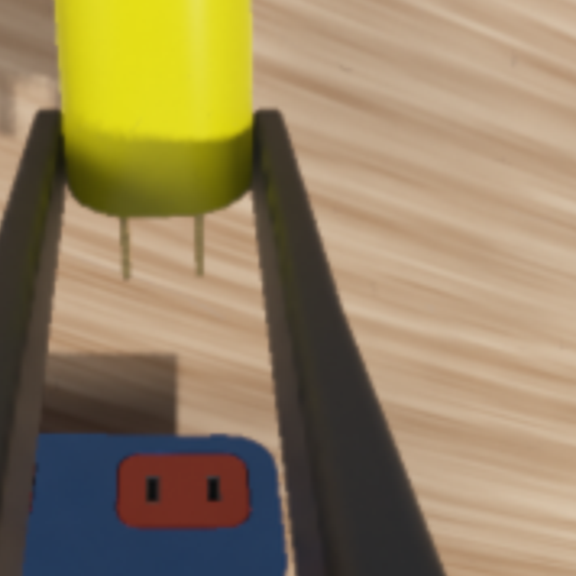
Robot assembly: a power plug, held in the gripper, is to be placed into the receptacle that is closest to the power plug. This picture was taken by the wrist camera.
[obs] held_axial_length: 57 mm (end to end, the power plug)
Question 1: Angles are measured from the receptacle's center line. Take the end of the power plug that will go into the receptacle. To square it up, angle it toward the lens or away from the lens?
Away from the lens
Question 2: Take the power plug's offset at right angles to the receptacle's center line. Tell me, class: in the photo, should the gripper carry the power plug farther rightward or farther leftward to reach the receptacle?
It should carry it farther rightward.
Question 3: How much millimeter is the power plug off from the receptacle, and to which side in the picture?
4 mm to the left
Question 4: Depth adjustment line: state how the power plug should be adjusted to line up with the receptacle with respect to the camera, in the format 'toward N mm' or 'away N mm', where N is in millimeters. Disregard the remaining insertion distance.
away 3 mm
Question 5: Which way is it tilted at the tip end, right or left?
right
